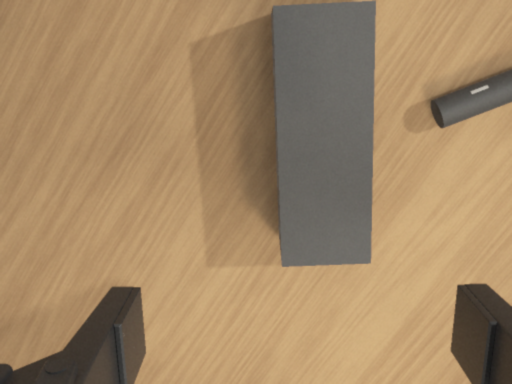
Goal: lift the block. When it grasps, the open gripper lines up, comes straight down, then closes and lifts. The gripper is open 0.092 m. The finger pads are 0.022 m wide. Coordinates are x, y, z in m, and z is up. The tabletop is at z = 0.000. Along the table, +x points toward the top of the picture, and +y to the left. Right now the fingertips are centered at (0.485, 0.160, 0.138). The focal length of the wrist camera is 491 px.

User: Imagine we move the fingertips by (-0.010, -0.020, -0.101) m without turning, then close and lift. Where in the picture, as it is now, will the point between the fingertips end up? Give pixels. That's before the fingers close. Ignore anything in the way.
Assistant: (323, 232)

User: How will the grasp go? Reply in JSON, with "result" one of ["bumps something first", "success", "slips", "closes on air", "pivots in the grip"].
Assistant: {"result": "success"}
